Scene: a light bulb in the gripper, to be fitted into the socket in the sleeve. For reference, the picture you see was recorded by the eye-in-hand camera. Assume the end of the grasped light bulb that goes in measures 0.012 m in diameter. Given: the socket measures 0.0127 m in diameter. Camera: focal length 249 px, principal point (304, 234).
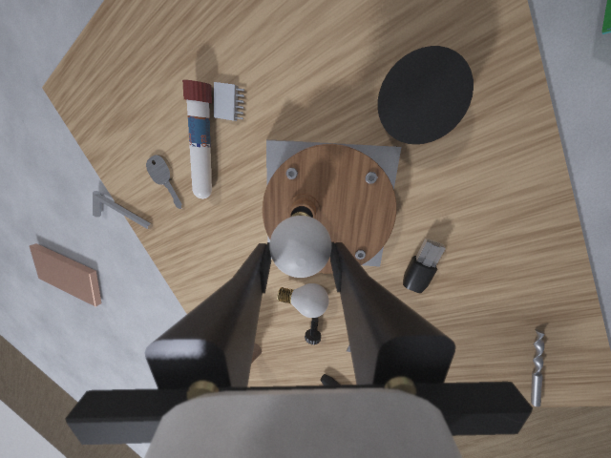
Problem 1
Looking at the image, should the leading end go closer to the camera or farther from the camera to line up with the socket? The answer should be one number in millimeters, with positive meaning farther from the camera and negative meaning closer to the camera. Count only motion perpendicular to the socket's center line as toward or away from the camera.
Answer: 0.1
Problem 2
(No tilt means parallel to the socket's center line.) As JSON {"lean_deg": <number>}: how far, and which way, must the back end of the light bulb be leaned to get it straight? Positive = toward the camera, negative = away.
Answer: {"lean_deg": 2}
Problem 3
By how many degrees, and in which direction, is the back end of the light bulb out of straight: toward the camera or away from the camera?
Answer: 2°, away from the camera
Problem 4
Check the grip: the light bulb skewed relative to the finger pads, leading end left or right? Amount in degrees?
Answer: 0°
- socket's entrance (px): (301, 217)
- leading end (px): (300, 222)
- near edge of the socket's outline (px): (304, 206)
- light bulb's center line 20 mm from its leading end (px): (300, 238)
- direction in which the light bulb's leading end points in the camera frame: [-0.02, -0.43, 0.90]
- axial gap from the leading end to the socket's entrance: 8.7 mm
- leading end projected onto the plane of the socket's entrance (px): (301, 216)
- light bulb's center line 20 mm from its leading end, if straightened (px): (296, 236)
